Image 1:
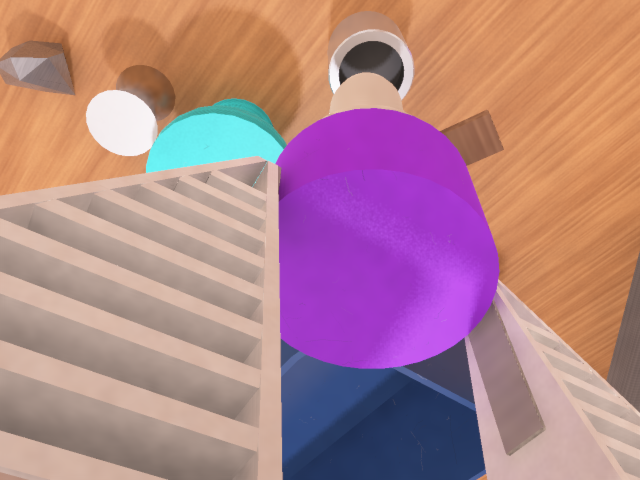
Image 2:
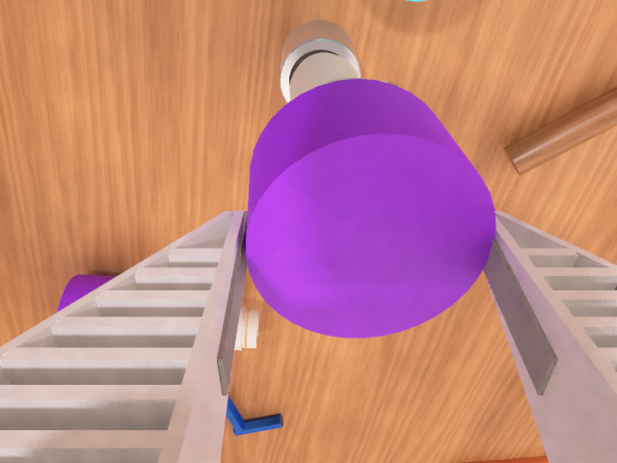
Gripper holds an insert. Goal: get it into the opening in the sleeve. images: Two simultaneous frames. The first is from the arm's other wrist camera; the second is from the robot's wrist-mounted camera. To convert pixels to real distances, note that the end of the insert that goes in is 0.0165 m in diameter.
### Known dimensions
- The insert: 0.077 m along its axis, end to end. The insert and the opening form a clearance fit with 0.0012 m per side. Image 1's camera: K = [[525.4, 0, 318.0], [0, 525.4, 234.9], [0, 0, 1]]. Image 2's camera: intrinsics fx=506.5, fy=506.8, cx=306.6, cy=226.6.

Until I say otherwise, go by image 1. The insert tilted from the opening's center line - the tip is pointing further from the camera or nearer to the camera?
Further
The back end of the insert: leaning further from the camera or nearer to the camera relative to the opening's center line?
Nearer
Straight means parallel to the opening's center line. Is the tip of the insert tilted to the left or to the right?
The tip is tilted to the right.
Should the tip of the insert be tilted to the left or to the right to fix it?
The tip should be tilted to the left.
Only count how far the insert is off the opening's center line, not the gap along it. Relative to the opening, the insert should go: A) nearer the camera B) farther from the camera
A
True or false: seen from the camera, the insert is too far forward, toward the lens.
False
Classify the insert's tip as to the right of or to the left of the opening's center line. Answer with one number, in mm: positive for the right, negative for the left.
-3.1
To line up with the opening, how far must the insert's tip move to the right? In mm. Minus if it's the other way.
3.1
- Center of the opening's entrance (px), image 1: (371, 74)
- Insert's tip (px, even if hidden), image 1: (365, 102)
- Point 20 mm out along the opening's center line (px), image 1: (377, 99)
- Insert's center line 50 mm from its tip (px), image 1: (367, 192)
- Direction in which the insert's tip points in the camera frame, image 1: [0.07, -0.56, 0.83]
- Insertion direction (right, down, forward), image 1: [0.01, -0.57, 0.82]
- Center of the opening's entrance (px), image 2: (320, 81)
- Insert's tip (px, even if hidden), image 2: (322, 82)
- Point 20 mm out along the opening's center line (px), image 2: (322, 106)
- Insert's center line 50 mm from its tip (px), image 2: (346, 165)
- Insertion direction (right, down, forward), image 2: [-0.01, -0.57, 0.82]
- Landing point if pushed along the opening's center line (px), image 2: (321, 67)
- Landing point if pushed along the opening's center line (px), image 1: (362, 86)
